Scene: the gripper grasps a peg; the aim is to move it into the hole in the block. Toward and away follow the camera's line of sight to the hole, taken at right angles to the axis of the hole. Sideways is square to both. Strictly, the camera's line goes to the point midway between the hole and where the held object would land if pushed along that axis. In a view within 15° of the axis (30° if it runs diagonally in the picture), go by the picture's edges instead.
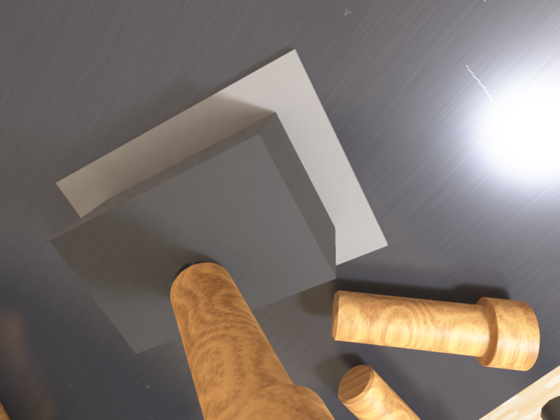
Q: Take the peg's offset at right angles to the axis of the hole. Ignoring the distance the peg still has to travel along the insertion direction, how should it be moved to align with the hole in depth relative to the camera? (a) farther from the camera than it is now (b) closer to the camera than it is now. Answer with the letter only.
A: a
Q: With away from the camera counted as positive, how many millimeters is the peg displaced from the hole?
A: -5.8 mm
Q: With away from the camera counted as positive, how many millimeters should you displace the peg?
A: 5.8 mm
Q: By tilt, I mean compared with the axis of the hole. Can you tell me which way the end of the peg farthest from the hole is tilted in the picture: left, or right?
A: Right
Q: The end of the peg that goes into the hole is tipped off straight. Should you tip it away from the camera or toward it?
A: toward
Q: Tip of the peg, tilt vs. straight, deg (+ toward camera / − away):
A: -15.4°
